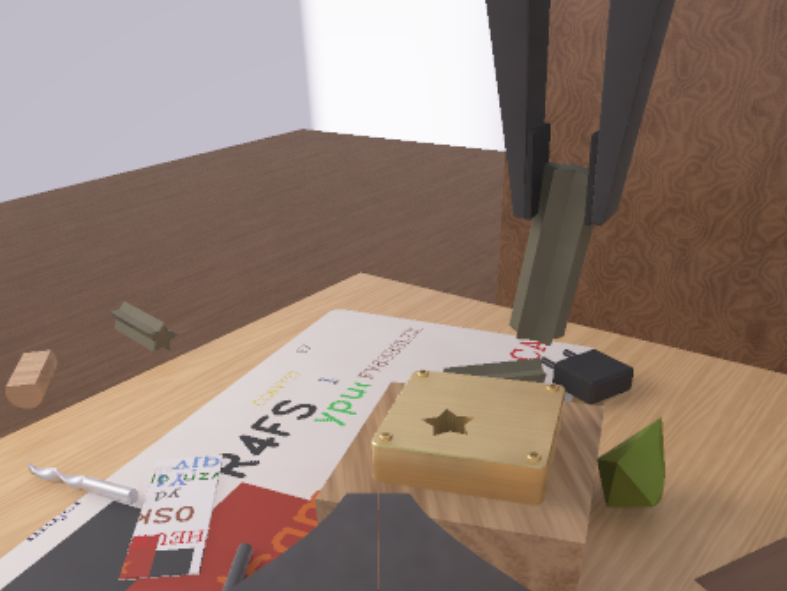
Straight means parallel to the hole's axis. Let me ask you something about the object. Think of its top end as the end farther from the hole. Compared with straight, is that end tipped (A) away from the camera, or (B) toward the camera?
A

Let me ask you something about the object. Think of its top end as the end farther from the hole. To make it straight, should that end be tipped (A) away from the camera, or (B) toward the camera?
B

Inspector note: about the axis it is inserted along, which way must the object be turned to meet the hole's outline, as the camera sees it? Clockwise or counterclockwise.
counterclockwise

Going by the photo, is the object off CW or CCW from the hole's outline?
It's off 15° CW.

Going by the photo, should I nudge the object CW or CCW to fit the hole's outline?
Nudge it 15° CCW.

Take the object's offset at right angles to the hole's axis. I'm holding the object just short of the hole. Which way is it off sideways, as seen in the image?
Right.

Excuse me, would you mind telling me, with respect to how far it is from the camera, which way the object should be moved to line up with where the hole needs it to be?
Nearer the camera

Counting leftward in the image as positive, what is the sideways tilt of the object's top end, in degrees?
-8°
